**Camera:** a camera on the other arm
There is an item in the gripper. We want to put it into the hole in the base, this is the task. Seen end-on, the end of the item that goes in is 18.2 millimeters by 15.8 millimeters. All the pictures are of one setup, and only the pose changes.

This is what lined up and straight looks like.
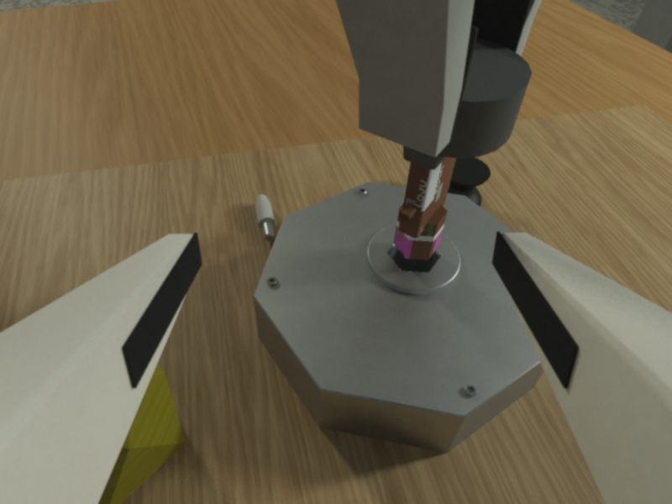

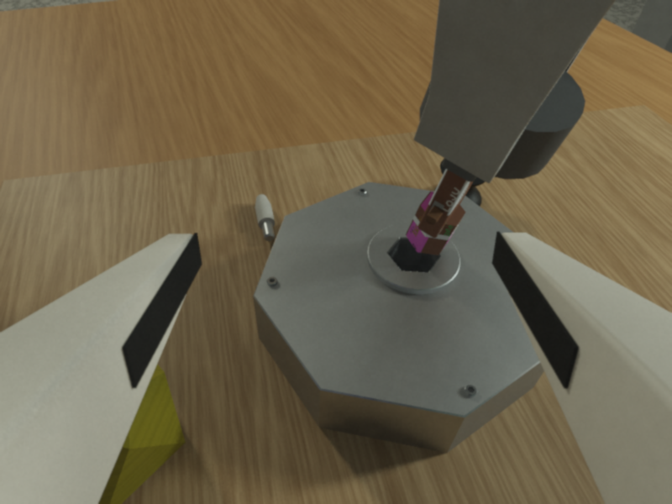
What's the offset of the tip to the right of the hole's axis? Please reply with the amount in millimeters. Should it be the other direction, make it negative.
3.6

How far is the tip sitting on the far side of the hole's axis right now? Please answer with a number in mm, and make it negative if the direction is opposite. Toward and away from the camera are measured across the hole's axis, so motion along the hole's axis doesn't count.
5.3

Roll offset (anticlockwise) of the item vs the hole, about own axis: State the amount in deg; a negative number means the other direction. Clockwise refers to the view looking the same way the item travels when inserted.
0.8

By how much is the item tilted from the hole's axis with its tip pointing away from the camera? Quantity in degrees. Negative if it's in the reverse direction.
5.2
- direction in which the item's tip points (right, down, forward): [-0.18, 0.58, 0.79]

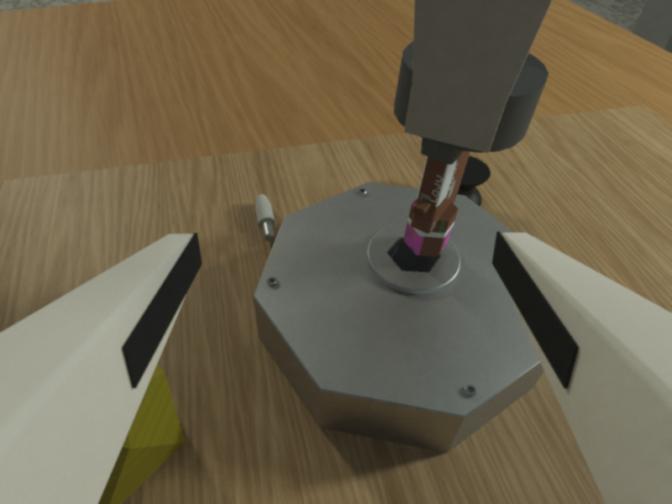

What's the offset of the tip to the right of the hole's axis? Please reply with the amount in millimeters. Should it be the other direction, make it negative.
3.4

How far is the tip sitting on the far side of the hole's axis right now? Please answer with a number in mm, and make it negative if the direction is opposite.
4.5

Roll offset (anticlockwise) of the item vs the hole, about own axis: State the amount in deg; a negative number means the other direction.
0.3

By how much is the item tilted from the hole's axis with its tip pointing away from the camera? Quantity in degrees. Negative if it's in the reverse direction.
-2.0
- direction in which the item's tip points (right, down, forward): [-0.07, 0.71, 0.70]

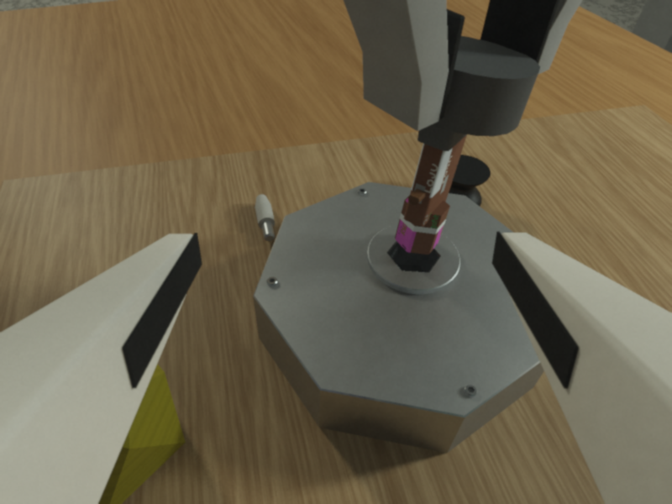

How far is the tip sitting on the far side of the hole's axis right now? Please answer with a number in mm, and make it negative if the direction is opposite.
4.3

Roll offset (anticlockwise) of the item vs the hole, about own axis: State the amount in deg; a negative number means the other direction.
0.9

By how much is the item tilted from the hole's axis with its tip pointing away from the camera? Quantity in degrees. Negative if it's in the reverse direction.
-8.9
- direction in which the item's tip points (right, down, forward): [-0.13, 0.78, 0.61]

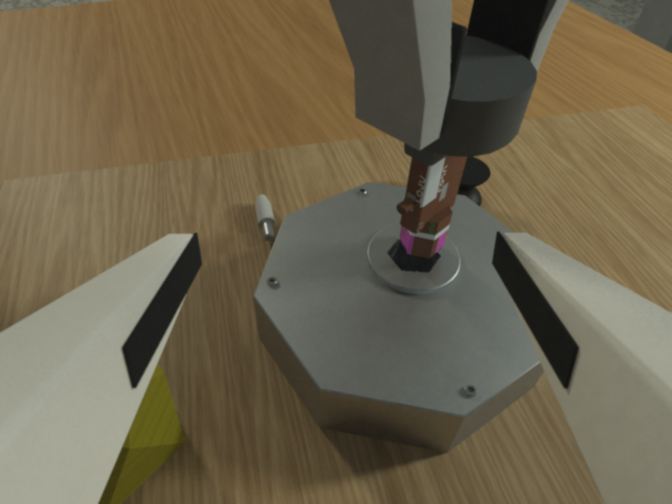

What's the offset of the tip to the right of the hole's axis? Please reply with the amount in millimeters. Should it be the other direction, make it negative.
1.9

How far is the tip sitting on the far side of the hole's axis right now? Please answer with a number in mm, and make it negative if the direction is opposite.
3.5

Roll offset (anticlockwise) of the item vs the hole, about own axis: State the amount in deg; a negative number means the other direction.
-11.8

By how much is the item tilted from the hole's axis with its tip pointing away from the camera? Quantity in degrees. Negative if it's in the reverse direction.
0.0
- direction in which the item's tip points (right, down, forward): [-0.03, 0.70, 0.72]
